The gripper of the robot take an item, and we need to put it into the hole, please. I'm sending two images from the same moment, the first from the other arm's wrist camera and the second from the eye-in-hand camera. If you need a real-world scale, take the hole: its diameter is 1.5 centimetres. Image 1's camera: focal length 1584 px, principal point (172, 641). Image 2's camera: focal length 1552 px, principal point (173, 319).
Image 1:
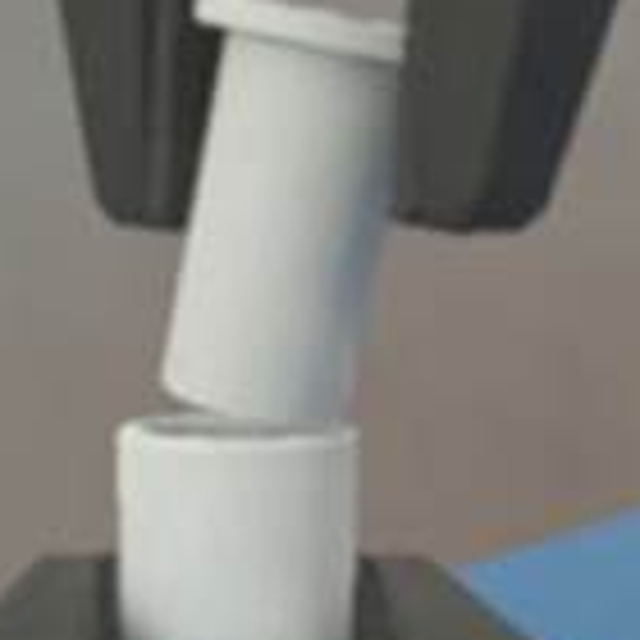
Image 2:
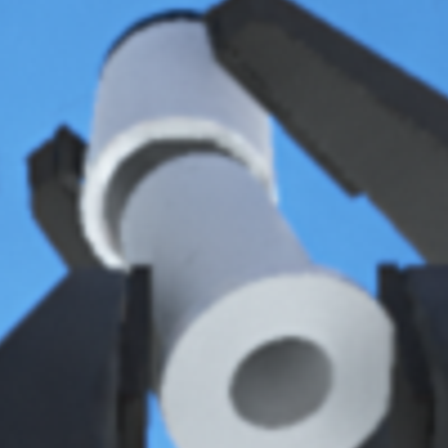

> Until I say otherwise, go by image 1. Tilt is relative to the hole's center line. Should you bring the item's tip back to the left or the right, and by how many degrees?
The right, 11°
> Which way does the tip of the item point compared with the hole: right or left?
Left
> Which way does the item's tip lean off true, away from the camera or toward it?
Away
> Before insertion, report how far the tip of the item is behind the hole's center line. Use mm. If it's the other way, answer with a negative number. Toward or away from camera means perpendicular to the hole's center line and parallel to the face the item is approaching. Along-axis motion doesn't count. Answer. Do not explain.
-1.3
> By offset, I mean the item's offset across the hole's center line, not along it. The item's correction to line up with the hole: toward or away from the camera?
Away
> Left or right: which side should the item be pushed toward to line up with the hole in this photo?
left
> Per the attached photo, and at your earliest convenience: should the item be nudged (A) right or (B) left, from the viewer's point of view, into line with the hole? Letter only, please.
B
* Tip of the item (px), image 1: (253, 396)
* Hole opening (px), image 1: (238, 427)
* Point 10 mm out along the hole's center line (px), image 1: (239, 300)
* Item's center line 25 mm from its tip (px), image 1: (324, 68)
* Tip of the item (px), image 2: (196, 224)
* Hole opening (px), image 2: (179, 209)
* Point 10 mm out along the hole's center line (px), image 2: (177, 258)
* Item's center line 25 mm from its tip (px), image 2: (269, 360)
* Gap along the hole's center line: 2.6 mm
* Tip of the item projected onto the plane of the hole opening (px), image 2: (196, 212)
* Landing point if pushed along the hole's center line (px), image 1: (252, 429)
